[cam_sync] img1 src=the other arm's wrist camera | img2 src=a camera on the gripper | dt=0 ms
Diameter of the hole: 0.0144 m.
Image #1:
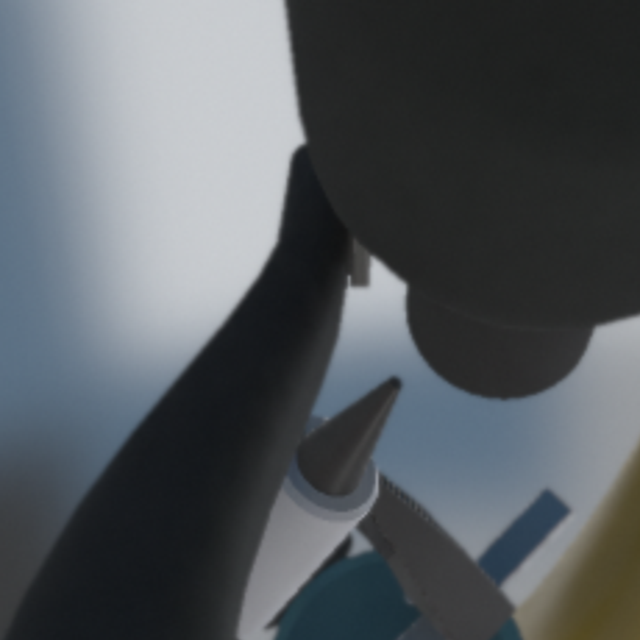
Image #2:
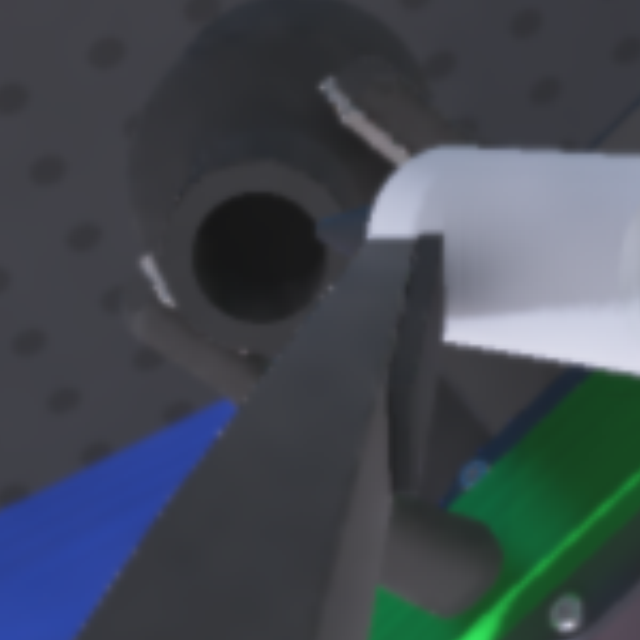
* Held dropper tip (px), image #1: (395, 382)
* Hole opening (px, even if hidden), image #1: (499, 308)
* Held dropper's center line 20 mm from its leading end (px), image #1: (329, 462)
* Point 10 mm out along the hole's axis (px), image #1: (492, 340)
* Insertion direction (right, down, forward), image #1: [0.00, -0.51, -0.86]
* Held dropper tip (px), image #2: (324, 229)
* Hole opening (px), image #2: (259, 258)
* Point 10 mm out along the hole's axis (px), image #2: (253, 278)
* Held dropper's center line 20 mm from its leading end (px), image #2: (442, 242)
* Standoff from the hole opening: 26.9 mm
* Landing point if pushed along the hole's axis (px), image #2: (333, 180)
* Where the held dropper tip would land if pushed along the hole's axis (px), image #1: (397, 305)

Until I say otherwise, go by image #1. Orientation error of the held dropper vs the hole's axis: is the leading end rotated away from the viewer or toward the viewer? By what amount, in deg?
Away, 24 deg

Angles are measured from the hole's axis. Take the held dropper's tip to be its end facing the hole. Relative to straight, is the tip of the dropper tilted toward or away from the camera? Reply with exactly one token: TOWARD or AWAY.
AWAY

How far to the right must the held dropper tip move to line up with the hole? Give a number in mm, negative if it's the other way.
+11.5

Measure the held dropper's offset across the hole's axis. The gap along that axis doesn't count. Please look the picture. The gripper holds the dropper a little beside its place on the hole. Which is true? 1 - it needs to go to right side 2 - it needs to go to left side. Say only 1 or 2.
1
